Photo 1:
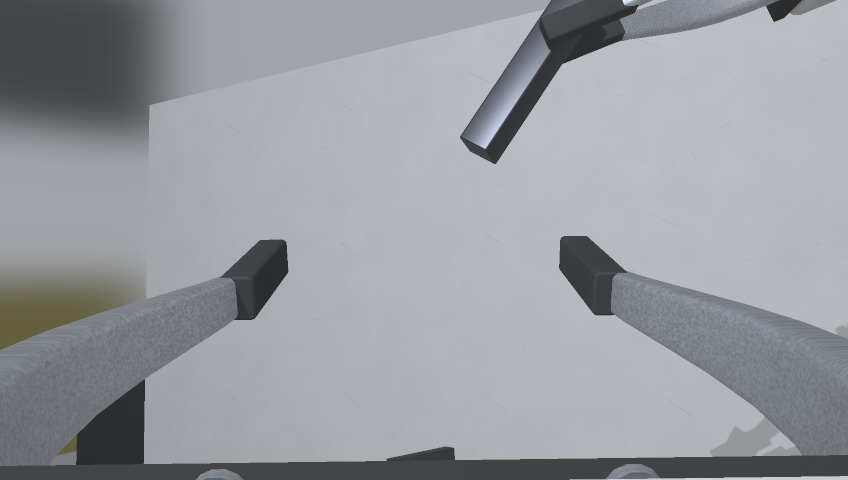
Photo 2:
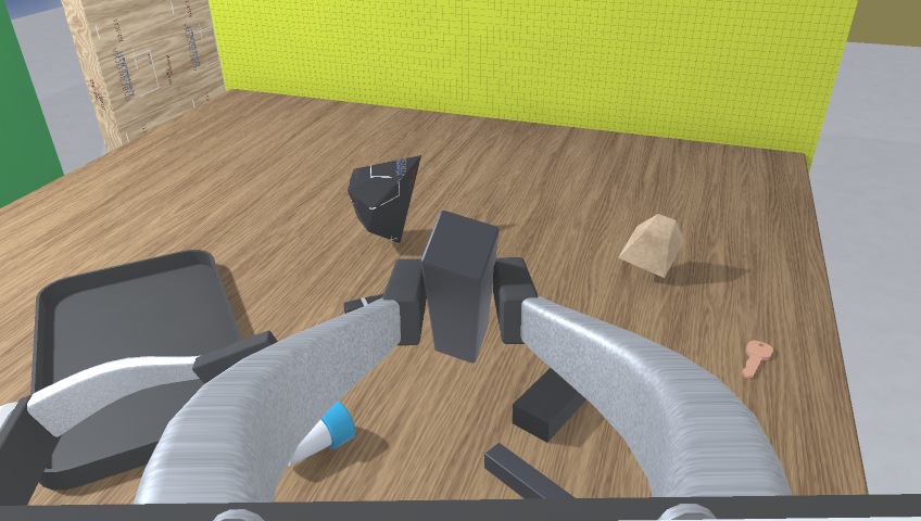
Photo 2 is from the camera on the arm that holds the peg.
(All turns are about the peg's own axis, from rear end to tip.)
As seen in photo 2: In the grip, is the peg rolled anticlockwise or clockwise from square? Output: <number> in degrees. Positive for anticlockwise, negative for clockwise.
-20

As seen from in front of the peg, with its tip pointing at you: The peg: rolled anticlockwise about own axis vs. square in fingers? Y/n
yes
